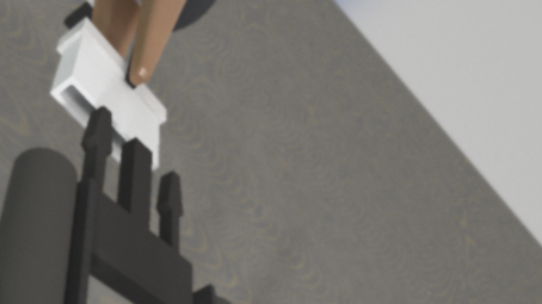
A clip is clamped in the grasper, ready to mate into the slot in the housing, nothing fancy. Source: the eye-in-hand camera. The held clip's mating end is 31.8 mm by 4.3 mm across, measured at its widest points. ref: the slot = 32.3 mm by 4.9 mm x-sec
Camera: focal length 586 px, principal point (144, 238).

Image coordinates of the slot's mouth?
(106, 131)

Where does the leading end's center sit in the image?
(137, 147)

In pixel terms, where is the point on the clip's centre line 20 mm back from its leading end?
(133, 211)

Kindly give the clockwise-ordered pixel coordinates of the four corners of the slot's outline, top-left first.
(58, 93), (71, 82), (150, 166), (137, 175)

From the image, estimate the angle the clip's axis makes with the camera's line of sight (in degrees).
43

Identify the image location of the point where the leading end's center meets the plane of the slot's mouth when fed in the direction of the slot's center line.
(140, 106)

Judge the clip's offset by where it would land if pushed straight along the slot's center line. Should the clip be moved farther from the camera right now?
Yes

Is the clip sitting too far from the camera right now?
No

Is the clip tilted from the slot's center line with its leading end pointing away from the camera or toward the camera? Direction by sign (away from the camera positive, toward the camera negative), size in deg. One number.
-10
